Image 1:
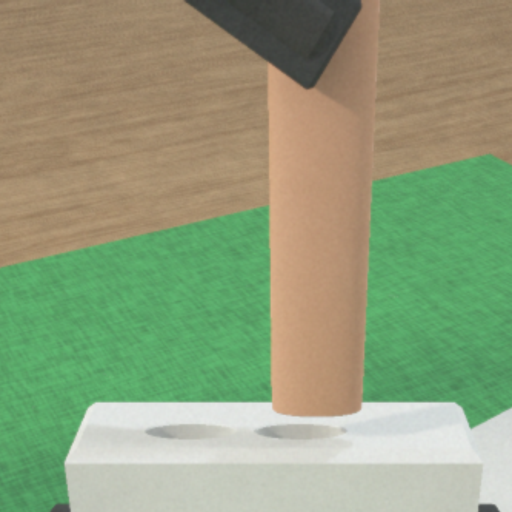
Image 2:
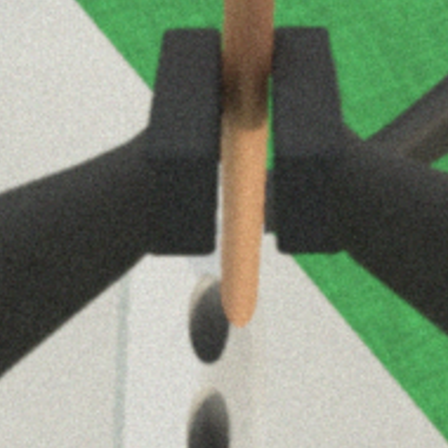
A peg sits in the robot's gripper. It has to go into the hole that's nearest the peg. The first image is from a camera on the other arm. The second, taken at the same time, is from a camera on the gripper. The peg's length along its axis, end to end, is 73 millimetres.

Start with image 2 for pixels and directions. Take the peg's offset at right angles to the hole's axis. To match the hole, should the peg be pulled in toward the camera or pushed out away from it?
Pulled in

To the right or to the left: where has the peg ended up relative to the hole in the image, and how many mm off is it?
To the right, 3.9 mm

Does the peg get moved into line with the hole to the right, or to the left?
left

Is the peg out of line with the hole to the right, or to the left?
right

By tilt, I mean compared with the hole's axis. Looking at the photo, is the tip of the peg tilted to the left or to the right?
To the left.

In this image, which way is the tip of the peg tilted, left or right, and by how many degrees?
Left, 2 degrees
